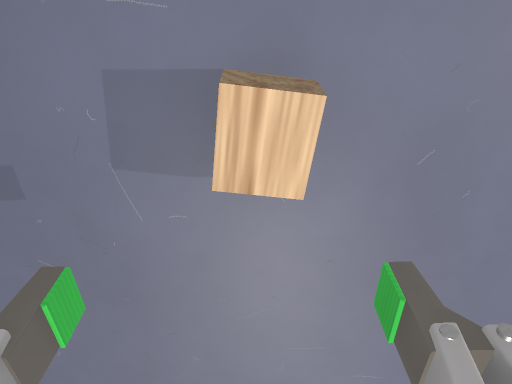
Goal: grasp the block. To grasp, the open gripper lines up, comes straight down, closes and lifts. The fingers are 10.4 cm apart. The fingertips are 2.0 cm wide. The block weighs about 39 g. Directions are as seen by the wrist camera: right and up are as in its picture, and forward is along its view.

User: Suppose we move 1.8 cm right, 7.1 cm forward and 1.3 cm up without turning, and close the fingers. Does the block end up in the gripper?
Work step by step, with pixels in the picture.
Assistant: Open fingertips: [176, 228] and [365, 226]
Their height above the table: 1.8 cm
Way in: clear.
Between the pads: nothing. They close 1.4 cm to the side of it.
Answer: No.

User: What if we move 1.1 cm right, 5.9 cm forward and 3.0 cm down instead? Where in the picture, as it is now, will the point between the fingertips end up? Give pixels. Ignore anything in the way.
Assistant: [259, 313]

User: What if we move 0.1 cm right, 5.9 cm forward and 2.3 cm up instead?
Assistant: [239, 210]

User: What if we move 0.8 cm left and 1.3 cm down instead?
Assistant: [205, 322]

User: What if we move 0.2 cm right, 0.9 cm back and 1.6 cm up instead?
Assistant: [231, 244]
